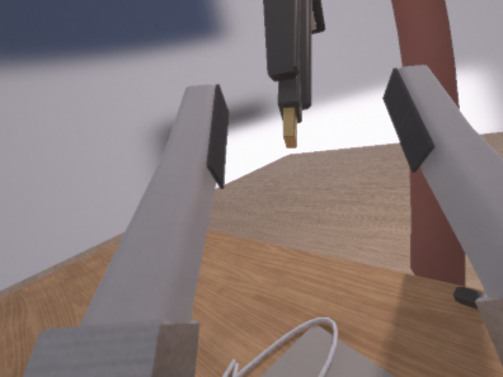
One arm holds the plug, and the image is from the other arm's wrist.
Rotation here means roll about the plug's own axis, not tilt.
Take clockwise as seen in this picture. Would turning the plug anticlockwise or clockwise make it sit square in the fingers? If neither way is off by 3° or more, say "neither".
anticlockwise
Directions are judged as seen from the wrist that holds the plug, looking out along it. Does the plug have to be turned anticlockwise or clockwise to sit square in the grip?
clockwise
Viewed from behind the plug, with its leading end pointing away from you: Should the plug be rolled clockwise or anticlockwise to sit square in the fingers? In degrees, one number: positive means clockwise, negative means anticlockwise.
+9
